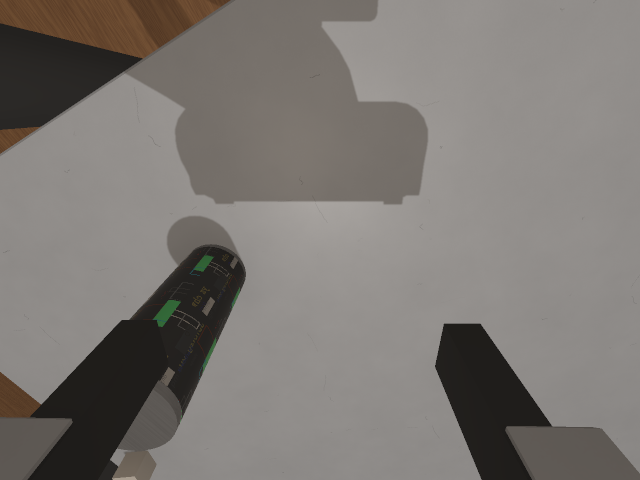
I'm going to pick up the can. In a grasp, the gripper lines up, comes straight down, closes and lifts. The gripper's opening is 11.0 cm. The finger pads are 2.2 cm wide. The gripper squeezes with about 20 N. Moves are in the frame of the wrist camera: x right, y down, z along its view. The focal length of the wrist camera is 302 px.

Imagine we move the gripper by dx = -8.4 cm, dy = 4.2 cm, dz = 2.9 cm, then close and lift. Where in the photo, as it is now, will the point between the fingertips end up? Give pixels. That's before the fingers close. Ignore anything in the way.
(136, 406)

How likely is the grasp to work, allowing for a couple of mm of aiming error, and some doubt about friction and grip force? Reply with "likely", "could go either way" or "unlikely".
likely
